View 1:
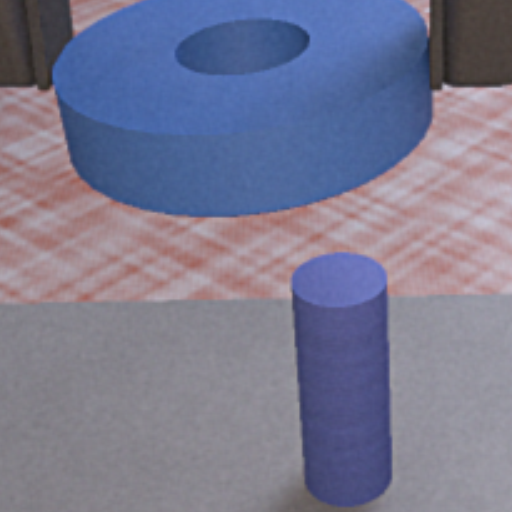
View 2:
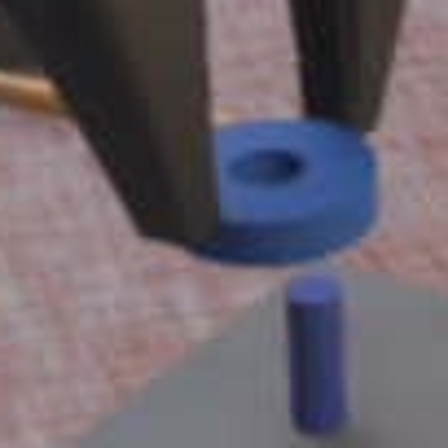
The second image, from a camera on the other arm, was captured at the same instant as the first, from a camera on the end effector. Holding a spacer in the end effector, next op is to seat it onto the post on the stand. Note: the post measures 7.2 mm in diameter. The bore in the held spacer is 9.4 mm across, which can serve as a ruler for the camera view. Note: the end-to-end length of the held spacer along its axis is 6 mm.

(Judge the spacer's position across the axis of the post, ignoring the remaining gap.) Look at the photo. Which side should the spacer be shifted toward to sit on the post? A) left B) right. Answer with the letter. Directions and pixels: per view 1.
B

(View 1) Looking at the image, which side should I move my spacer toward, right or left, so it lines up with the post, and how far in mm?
Right, 5.5 mm

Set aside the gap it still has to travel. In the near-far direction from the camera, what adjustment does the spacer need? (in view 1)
Move it nearer the camera.

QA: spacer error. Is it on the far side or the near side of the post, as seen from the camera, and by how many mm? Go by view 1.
Far side, 2.5 mm

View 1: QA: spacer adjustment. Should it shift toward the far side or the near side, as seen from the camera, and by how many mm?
Near side, 2.5 mm

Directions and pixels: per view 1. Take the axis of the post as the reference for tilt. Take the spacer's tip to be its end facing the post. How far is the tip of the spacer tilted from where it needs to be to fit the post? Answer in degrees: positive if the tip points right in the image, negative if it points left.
+3°

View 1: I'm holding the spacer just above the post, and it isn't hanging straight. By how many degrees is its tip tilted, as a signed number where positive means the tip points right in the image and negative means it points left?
3°
